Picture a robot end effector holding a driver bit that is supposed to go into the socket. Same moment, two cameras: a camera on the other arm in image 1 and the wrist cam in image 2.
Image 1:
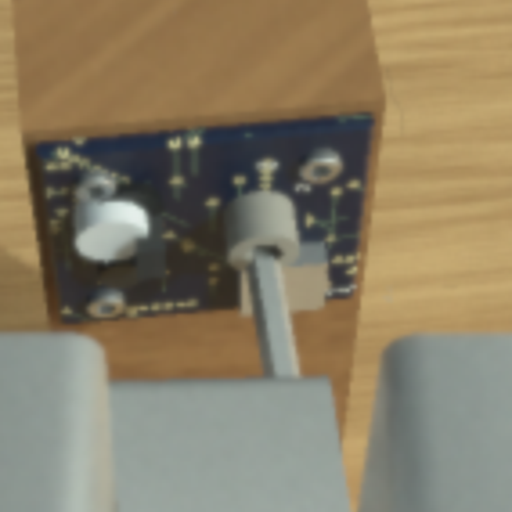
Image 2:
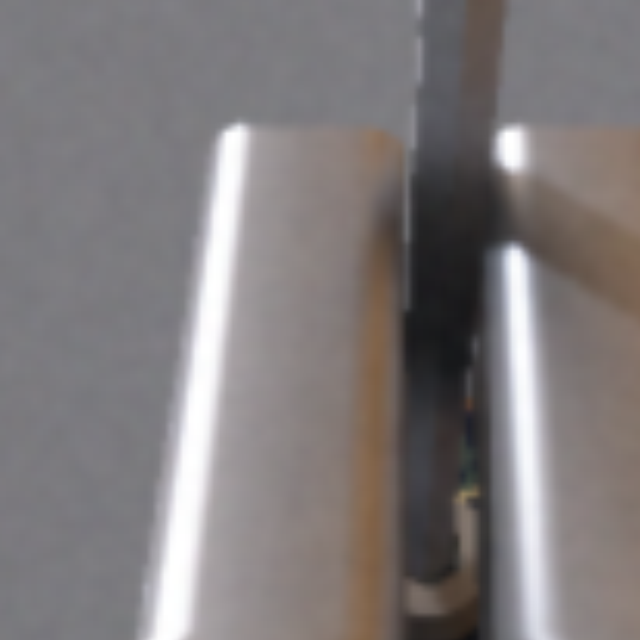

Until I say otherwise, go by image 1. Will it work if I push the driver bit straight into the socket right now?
Not yet. Roll the driver bit 5° anticlockwise, as seen from its tail end. Then push it straight in.
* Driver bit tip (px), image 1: (262, 263)
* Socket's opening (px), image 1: (264, 254)
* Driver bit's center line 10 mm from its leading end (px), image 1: (276, 346)
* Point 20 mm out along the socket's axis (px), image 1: (288, 423)
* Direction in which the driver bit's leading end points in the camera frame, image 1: [-0.13, -0.85, 0.51]
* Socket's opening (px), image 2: (428, 552)
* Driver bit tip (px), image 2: (423, 551)
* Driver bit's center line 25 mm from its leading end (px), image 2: (437, 350)
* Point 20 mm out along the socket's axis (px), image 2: (433, 409)
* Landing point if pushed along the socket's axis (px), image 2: (423, 559)
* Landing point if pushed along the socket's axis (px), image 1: (260, 253)
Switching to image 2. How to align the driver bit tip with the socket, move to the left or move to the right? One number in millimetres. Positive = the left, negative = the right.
0
